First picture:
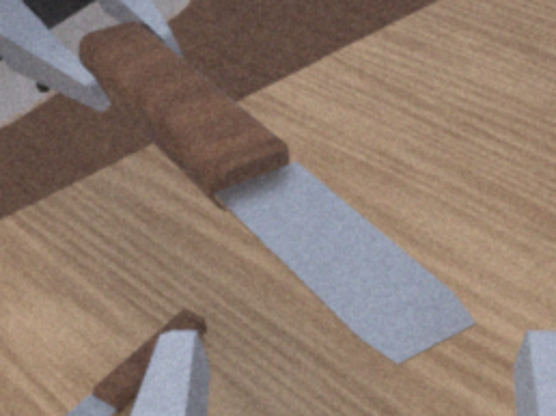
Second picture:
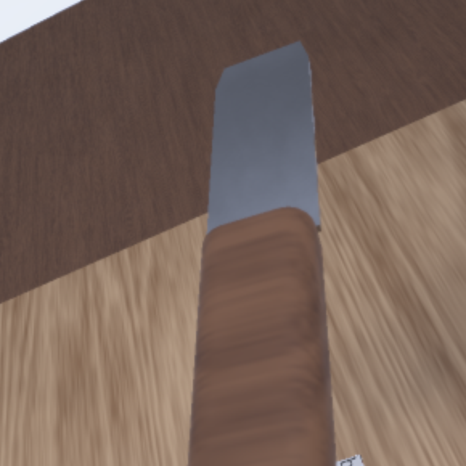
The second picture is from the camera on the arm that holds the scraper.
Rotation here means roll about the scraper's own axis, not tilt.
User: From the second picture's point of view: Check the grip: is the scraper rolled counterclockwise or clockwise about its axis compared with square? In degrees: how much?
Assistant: counterclockwise, 17 degrees

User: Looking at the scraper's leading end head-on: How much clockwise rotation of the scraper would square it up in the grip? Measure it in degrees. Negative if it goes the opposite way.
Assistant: -17

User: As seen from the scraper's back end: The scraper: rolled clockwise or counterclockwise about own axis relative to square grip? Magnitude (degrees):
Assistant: counterclockwise, 17 degrees
